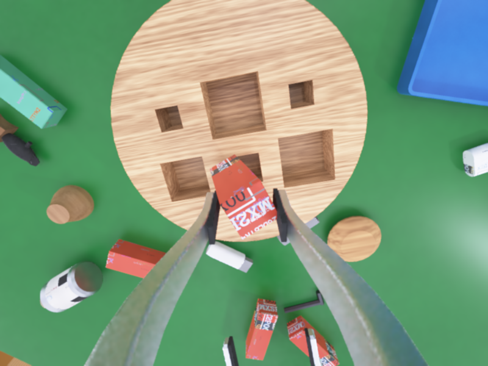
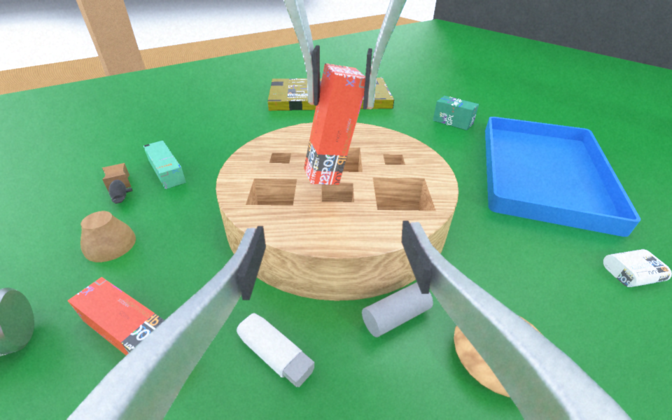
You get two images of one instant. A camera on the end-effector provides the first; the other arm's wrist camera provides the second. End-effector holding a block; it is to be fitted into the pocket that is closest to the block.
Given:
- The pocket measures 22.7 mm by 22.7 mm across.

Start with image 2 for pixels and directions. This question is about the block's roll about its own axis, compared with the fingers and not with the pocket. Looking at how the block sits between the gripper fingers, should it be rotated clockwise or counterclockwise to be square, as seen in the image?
Clockwise
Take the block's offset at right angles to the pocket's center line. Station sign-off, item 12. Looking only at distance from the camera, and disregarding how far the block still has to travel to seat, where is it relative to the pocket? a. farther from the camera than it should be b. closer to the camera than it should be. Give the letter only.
a
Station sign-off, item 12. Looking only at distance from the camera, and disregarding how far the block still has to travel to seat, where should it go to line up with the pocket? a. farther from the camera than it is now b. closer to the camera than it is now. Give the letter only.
b
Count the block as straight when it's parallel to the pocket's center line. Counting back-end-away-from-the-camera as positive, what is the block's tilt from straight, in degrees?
4 degrees
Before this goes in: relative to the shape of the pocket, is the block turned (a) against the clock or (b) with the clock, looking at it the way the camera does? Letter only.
a
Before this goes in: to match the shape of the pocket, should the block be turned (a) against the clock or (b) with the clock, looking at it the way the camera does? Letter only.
b
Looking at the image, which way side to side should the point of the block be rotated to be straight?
Right
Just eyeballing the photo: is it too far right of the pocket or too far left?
It's too far left.
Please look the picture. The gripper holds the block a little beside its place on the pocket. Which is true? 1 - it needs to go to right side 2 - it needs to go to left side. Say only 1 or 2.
1
